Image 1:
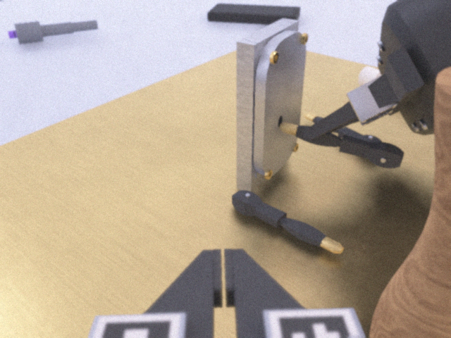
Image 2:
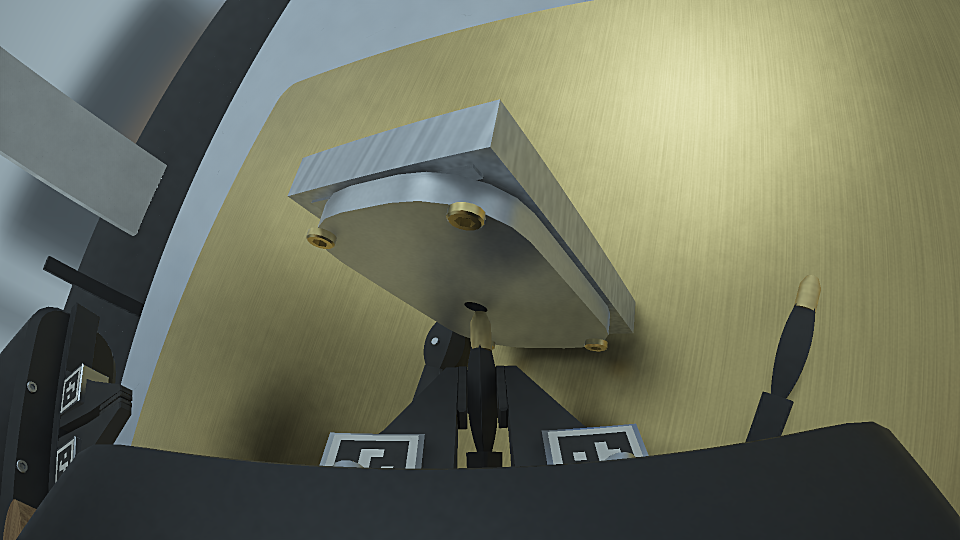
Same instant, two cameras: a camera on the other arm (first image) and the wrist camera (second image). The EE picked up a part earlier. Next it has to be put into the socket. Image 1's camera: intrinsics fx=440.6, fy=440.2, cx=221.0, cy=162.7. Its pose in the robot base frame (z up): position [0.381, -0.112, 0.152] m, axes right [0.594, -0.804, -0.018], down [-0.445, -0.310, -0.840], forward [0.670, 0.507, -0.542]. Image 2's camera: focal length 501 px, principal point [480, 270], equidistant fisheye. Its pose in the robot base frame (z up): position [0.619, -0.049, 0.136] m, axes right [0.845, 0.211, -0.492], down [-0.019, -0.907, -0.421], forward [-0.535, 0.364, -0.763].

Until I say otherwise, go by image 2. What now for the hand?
Swing the part's tail end 11° left, pivoting on its tip. Move the part 1.2 mm left and 2.3 mm toward the camera. Then slide it straight in.
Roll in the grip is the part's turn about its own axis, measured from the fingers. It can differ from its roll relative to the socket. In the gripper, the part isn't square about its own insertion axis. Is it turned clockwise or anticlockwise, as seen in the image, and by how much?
anticlockwise, 30°
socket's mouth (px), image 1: [280, 121]
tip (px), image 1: [280, 126]
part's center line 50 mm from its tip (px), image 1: [379, 153]
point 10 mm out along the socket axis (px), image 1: [298, 126]
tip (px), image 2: [480, 313]
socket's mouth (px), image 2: [475, 307]
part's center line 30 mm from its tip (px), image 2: [484, 445]
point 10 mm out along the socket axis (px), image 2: [467, 350]
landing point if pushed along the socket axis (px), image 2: [480, 311]
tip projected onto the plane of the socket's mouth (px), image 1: [279, 126]
